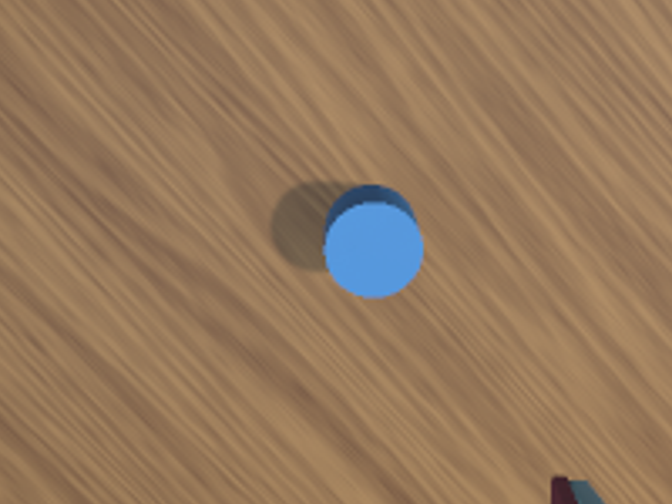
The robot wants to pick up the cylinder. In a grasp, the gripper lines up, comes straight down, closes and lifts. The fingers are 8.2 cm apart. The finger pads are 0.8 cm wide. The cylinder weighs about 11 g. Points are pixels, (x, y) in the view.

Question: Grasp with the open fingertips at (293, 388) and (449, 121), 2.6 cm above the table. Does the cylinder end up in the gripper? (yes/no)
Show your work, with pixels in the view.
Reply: Way in: clear.
Between the pads: nothing. They close 0.4 cm short of it.
Answer: no
